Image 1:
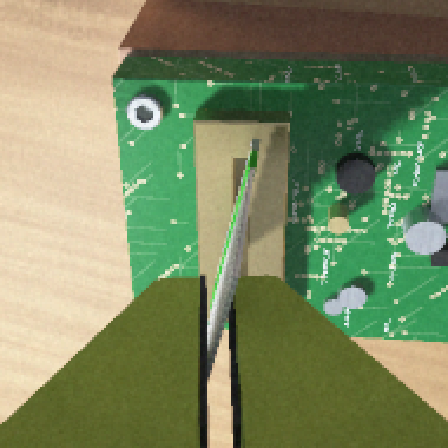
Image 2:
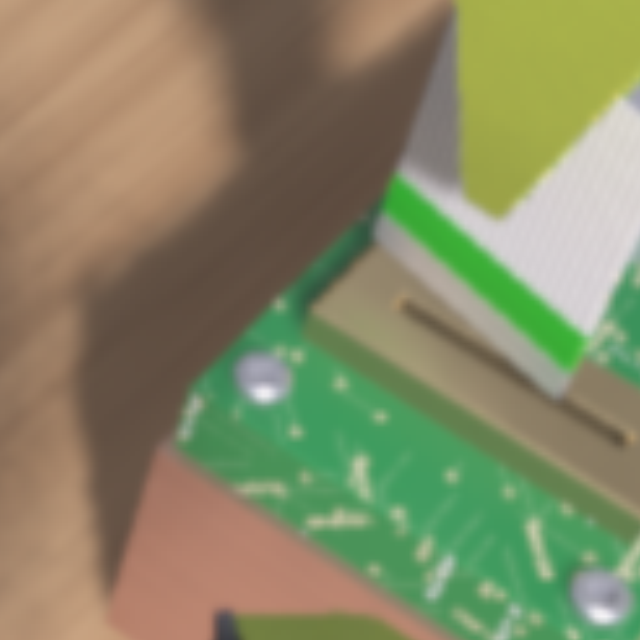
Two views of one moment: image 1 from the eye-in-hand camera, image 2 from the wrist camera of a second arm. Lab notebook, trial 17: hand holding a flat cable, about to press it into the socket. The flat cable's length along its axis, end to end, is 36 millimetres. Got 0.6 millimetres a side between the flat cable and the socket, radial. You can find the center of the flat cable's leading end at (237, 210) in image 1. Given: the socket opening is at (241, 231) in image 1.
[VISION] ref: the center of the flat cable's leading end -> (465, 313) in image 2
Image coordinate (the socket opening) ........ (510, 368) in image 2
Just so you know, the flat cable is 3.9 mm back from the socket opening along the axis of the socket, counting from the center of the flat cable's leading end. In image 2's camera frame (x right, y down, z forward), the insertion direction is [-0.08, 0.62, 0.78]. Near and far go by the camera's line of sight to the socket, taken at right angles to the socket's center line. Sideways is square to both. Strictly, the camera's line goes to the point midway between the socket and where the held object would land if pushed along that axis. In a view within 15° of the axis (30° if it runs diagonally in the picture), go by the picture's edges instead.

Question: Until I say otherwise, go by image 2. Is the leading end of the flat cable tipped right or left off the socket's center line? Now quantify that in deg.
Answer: 0 degrees
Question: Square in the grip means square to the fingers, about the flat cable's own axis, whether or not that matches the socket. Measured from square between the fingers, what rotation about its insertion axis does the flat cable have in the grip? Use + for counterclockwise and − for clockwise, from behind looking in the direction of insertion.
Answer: -13°
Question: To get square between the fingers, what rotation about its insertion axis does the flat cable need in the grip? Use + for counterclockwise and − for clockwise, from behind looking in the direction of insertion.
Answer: 13°
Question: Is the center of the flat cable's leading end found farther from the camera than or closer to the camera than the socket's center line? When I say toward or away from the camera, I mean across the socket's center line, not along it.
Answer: Farther
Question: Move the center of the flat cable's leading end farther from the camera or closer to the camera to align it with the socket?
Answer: Closer
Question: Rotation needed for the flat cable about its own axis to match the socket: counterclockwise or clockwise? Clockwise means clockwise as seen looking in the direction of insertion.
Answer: Counterclockwise
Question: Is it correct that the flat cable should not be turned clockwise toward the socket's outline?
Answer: Yes
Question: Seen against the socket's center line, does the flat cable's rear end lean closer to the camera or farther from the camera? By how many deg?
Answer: 0 degrees
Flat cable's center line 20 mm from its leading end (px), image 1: (224, 283)
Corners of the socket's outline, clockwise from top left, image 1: (233, 159), (248, 159), (247, 296), (234, 296)
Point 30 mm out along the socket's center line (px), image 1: (223, 347)
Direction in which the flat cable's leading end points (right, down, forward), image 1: [0.11, -0.52, 0.85]
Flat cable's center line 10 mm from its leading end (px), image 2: (492, 250)
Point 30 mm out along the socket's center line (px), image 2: (598, 171)
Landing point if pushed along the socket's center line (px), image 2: (456, 337)
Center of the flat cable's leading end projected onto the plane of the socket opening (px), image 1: (239, 198)
